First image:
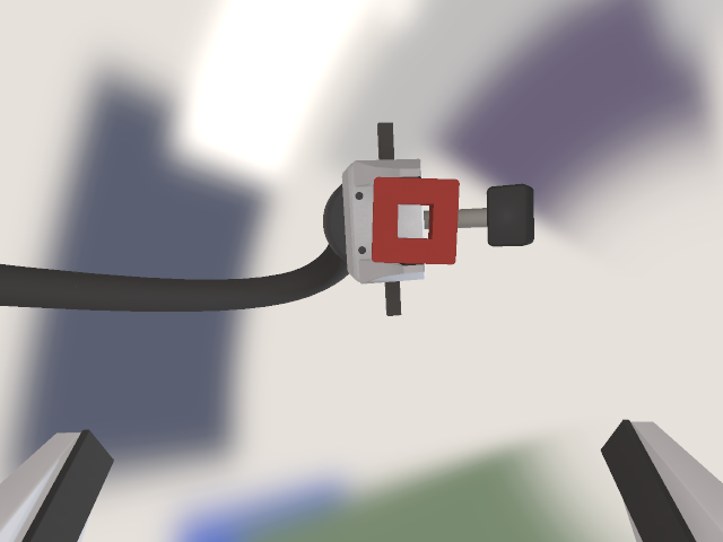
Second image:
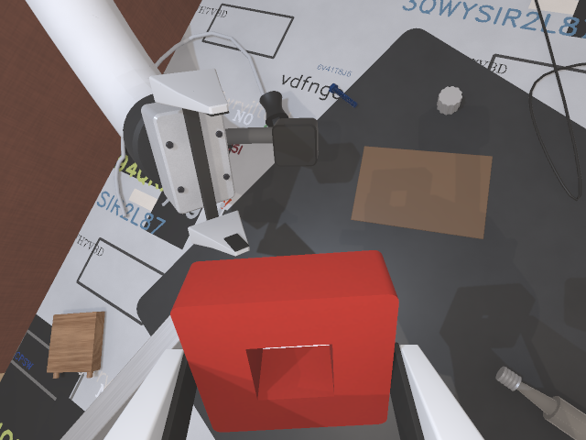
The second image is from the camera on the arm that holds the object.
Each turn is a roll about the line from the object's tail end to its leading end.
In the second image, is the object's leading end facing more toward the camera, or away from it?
Away
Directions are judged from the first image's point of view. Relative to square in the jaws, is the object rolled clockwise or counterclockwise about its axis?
Clockwise
